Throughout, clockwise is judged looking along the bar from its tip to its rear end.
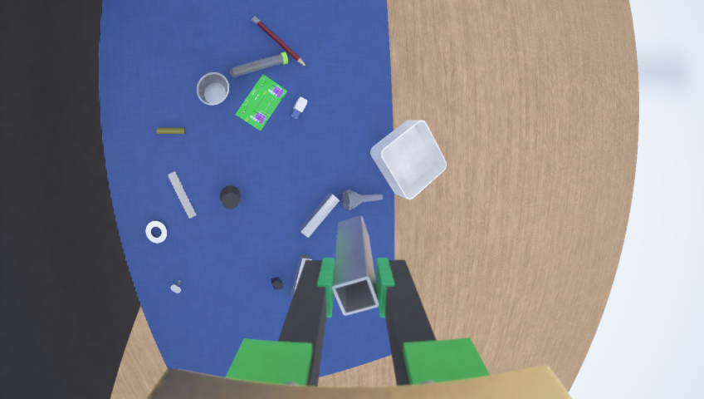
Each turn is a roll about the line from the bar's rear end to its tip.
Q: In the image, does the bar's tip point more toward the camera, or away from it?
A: away
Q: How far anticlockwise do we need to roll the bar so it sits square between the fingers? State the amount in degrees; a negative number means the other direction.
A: +18
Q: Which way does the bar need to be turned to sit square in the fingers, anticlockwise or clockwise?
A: anticlockwise
